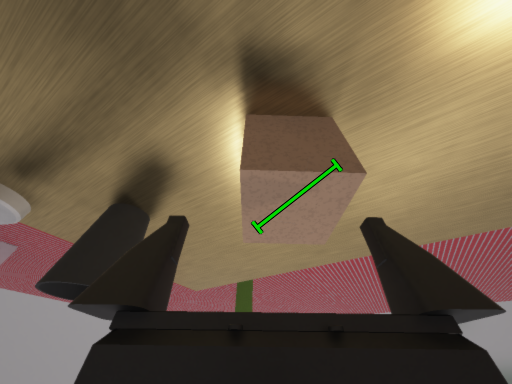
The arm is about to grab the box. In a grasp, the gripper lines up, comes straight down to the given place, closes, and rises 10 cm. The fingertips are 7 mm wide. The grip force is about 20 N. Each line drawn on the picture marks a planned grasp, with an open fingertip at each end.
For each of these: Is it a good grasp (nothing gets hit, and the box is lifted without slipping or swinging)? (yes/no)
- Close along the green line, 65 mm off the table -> no
